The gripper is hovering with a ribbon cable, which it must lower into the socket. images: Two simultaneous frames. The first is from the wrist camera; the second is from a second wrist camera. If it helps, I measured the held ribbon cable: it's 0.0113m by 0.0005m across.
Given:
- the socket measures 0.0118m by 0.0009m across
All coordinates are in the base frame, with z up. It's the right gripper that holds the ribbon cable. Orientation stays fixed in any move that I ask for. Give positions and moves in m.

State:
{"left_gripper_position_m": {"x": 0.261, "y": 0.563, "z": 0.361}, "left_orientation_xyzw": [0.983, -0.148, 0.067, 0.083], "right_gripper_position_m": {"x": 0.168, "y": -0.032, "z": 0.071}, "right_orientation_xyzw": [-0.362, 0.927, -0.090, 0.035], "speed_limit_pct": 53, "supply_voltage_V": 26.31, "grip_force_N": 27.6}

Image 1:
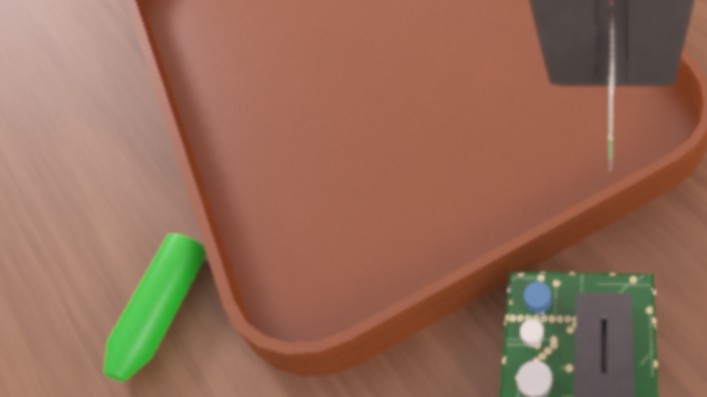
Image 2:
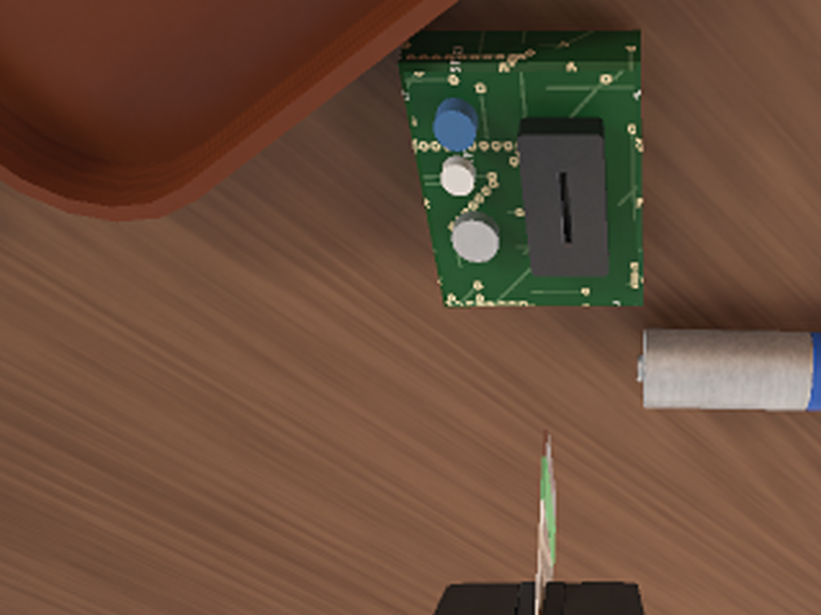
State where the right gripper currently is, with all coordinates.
{"x": 0.168, "y": -0.032, "z": 0.071}

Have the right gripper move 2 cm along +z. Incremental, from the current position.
{"x": 0.000, "y": 0.000, "z": 0.020}
